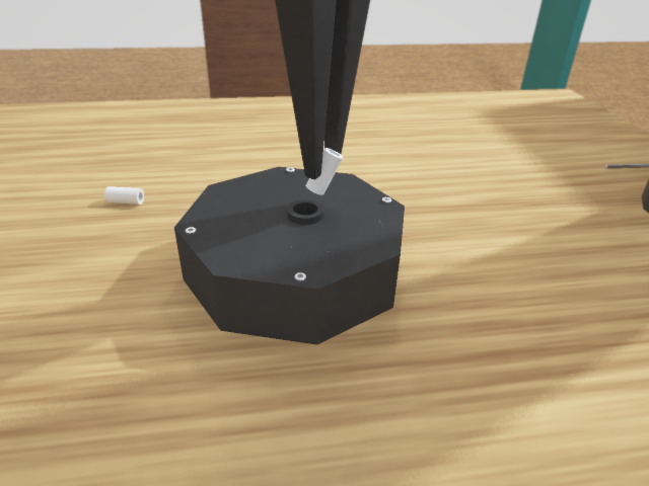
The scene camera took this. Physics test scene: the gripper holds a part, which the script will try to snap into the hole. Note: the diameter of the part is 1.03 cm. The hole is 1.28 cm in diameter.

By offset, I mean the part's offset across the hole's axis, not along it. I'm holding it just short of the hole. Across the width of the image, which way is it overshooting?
To the right.

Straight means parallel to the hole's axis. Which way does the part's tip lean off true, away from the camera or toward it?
Toward

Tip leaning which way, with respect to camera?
Toward the camera.

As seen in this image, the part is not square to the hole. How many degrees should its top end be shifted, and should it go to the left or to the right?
26 degrees, to the left

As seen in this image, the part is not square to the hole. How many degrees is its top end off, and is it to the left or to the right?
26 degrees, to the right

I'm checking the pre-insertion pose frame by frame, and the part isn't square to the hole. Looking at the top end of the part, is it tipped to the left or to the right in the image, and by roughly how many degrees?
To the right, about 26°

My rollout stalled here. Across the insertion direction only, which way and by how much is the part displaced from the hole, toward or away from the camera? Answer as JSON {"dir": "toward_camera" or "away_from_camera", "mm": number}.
{"dir": "away_from_camera", "mm": 7.6}
